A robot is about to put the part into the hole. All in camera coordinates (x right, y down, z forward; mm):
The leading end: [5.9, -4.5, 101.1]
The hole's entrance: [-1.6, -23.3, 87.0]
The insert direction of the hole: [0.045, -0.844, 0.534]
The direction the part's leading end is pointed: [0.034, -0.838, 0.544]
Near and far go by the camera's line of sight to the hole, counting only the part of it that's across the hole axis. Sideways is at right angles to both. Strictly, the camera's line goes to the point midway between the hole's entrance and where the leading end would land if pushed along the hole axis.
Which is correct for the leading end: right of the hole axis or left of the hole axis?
right

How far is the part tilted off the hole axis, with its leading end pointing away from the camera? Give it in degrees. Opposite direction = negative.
1

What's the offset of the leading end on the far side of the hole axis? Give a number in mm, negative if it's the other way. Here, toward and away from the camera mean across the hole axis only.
21.9

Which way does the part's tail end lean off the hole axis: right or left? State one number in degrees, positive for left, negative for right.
-1
